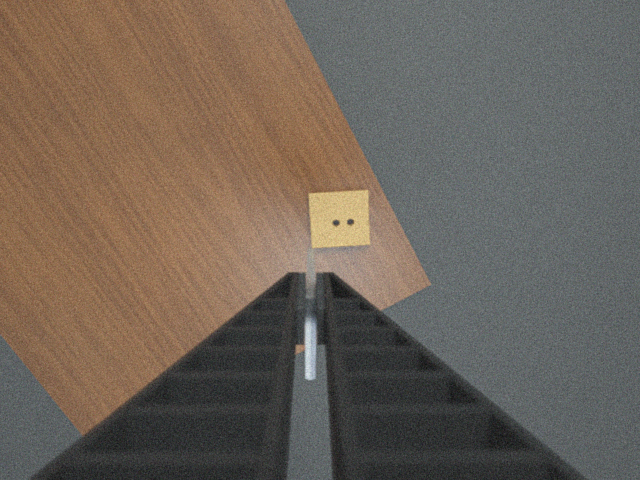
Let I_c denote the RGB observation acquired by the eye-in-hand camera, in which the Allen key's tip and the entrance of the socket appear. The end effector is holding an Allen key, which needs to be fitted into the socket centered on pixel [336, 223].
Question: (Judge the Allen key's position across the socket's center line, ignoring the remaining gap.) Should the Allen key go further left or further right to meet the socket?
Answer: right
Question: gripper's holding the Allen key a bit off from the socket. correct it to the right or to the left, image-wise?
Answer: to the right
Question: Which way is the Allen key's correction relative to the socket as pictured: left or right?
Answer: Right
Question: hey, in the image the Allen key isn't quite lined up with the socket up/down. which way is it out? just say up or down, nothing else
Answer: down
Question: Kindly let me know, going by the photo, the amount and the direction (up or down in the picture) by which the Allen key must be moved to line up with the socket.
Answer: Up, 9 mm
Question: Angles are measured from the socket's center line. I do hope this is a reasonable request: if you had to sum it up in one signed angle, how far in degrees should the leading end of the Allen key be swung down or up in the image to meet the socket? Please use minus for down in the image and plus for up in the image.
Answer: +2°
